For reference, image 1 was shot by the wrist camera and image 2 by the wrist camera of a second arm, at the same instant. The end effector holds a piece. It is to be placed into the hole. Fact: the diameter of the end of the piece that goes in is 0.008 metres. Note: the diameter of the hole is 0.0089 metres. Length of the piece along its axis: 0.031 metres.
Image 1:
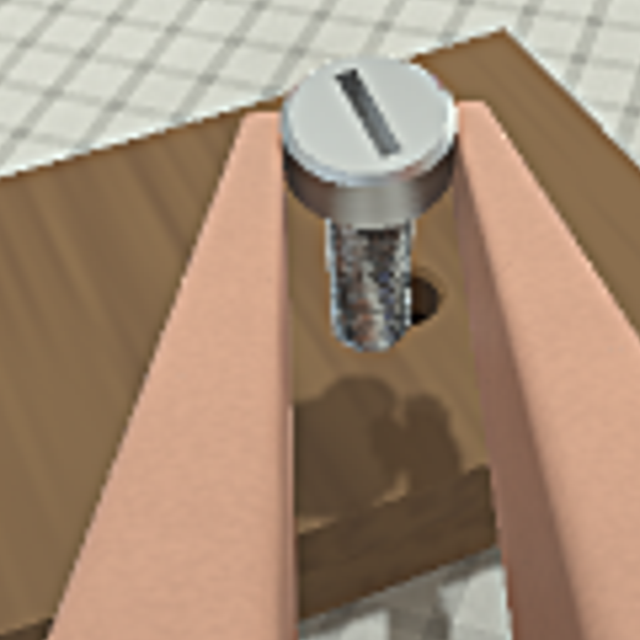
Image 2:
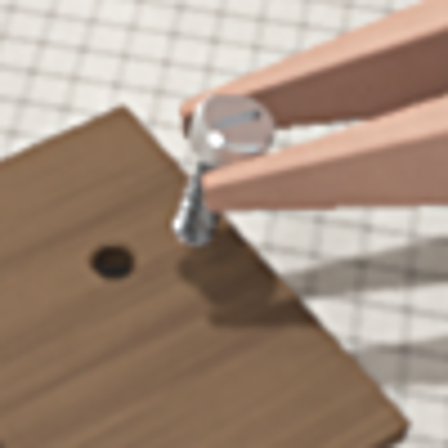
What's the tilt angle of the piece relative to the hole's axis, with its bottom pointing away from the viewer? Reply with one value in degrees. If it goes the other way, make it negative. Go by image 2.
-4
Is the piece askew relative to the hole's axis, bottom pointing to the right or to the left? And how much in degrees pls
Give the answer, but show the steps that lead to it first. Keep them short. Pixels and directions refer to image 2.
Bottom at (193, 231)
30 mm back along its center line: (235, 124)
If it were straight, that would be at (205, 127)
The difference has a component of 30.2 px to the right
At about 5.52 px/mm, that's 30.2 / 5.52 = 5.5 mm
Its back end leans asin(5.5 / 30) = 11° that way, so its bottom points to the left
Answer: left, 11°
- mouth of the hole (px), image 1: (399, 294)
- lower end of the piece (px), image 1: (370, 321)
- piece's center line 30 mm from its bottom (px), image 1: (368, 123)
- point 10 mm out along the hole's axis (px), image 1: (398, 226)
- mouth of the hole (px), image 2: (113, 260)
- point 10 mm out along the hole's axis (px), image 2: (115, 228)
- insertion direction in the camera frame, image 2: [-0.02, 0.68, 0.73]
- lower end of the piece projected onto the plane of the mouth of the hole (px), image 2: (189, 264)
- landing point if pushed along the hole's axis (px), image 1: (373, 393)
